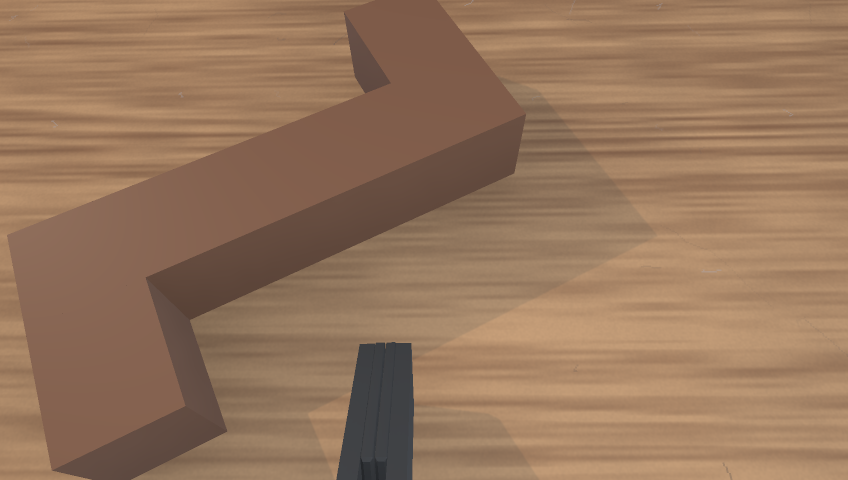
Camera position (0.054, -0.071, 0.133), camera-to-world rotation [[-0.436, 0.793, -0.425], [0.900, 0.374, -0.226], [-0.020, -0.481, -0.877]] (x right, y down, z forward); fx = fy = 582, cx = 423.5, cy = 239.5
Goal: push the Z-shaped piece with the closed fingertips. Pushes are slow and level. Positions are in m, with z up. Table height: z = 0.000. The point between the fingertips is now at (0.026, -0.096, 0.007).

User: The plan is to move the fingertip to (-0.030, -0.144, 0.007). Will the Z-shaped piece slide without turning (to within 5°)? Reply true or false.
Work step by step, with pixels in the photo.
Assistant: The push goes from (387, 373) to (326, 119).
In the photo, it goes mostly up.
The center of mass is at (291, 200). Projected to the push's height, it's at (296, 211).
The push's line passes right of the center of mass.
Pushing up, right of the center of mass, turns it counterclockwise.
Answer: false

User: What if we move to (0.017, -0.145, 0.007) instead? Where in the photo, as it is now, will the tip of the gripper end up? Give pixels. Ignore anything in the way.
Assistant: (229, 255)
